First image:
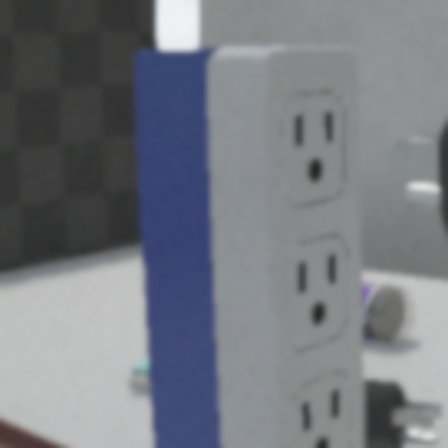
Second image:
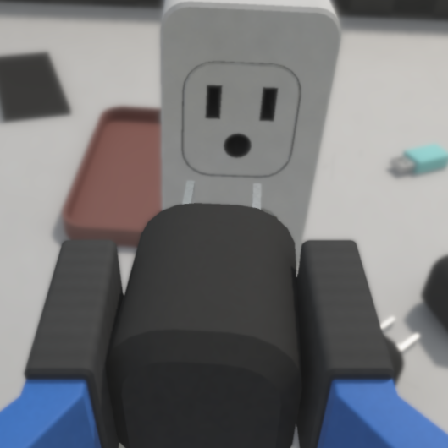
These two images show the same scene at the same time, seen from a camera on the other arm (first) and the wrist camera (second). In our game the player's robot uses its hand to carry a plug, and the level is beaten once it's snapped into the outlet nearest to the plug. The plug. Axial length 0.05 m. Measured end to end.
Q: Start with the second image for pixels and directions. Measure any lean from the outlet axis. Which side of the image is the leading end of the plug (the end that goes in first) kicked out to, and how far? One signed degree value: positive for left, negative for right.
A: -4°
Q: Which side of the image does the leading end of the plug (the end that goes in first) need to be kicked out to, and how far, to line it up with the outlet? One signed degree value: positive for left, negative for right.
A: 4°
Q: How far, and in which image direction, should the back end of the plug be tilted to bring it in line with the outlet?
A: 4° to the right
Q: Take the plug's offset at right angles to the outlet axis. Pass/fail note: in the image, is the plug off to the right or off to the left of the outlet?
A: Off to the left
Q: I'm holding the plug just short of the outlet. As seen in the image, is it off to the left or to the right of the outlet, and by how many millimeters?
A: To the left, 5 mm
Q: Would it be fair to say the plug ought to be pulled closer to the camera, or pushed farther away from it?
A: pulled
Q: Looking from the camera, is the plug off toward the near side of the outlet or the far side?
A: Far side
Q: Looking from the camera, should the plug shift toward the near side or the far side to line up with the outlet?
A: Near side
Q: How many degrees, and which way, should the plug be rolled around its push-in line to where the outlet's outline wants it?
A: 3° clockwise.
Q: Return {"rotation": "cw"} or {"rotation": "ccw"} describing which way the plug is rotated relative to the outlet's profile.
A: {"rotation": "ccw"}
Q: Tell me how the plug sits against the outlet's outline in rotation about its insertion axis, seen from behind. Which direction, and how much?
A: Counterclockwise, 3 degrees
